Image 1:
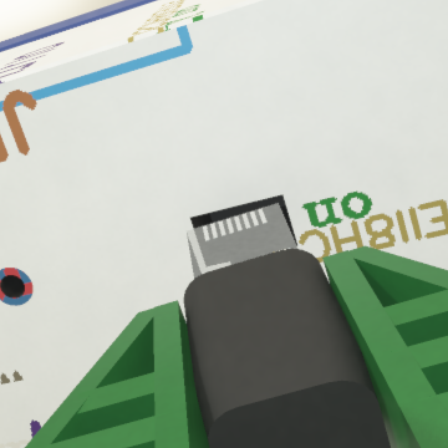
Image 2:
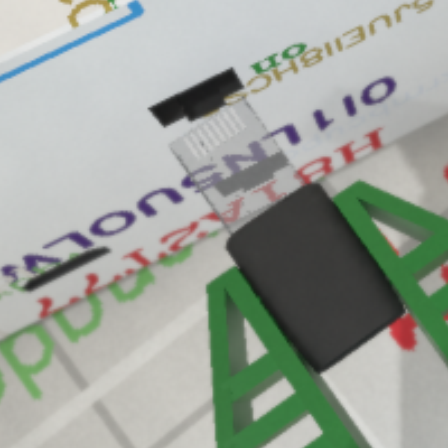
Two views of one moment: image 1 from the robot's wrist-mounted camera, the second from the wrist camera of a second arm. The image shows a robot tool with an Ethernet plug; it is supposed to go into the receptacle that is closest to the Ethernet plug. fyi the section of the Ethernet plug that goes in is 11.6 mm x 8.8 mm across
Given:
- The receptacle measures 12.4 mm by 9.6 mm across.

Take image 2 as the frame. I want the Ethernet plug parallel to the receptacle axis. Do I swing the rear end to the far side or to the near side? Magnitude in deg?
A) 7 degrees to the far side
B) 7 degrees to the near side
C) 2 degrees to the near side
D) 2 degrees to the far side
B
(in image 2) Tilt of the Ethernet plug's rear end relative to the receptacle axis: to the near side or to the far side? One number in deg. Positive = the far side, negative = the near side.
7
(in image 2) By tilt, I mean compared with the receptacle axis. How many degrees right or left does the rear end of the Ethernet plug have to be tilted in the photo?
8° left.
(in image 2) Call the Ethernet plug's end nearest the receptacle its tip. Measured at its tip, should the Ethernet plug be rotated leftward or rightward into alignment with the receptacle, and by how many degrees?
Rightward, 8°
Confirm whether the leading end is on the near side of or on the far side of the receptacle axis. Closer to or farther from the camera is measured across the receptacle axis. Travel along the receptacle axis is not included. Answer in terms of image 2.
near side
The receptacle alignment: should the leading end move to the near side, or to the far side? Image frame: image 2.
far side
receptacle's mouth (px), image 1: [243, 231]
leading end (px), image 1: [239, 238]
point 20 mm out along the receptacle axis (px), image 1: [239, 306]
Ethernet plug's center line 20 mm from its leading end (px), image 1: [267, 336]
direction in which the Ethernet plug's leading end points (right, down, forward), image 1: [0.01, -0.39, 0.92]
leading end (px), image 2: [210, 125]
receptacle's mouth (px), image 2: [197, 97]
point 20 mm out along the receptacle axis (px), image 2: [259, 222]
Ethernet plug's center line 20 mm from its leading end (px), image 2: [295, 246]
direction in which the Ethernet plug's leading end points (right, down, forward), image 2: [-0.59, -0.80, 0.10]
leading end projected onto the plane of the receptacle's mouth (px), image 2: [194, 94]
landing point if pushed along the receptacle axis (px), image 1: [240, 222]
